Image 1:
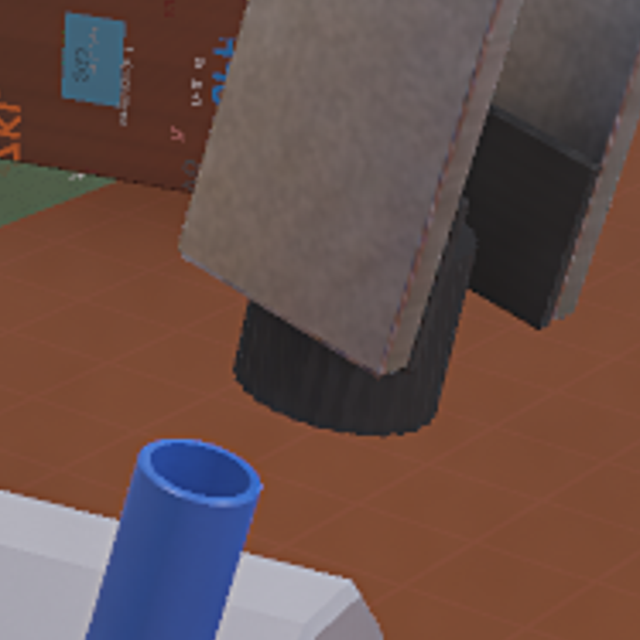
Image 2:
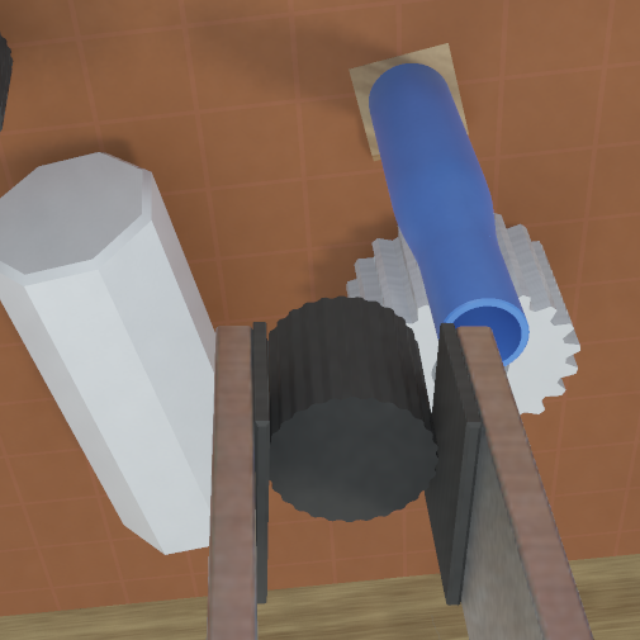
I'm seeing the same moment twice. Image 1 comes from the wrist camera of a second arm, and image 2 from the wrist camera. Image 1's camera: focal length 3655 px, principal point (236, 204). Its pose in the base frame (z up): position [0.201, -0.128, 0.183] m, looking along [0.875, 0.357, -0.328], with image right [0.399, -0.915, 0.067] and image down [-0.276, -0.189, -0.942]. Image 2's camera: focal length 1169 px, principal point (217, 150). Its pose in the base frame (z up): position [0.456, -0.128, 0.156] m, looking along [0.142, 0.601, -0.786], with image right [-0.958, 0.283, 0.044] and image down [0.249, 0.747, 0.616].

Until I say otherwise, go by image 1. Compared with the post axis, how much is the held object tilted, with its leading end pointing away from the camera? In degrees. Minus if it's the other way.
-3
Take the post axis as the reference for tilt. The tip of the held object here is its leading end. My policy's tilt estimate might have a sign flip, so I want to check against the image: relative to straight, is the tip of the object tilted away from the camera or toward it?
The tip is tilted toward the camera.
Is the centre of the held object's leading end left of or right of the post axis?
Right
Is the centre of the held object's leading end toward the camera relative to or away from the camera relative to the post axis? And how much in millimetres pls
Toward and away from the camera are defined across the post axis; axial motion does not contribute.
Away, 14.2 mm
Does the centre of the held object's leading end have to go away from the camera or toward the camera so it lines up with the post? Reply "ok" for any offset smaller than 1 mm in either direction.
Toward
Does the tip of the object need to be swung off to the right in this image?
No.
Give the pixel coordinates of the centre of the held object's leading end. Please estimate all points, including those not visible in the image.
(334, 389)
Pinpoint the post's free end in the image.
(200, 470)
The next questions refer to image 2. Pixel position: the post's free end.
(484, 337)
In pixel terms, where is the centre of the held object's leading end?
(340, 357)
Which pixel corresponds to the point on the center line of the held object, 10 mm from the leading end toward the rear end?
(347, 422)
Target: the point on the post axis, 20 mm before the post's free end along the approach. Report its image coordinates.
(522, 456)
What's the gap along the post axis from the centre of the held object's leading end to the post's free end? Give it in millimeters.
3.6 mm
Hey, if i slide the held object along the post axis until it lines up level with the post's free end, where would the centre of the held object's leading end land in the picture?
(338, 338)
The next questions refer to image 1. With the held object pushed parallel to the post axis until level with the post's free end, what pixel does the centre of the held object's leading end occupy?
(323, 426)
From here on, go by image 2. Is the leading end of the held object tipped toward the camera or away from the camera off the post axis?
Toward
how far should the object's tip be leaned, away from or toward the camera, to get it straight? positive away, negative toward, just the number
+4°
